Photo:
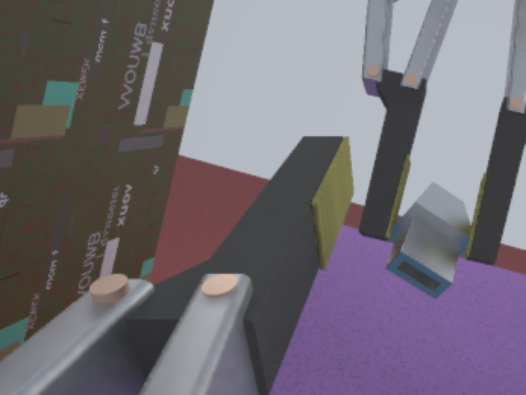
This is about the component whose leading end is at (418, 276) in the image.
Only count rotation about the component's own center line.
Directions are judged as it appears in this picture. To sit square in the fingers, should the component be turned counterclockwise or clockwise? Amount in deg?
25° counterclockwise

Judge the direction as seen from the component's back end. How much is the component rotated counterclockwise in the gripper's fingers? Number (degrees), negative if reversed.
25

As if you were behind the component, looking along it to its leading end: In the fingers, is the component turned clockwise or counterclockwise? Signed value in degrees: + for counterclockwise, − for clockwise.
25
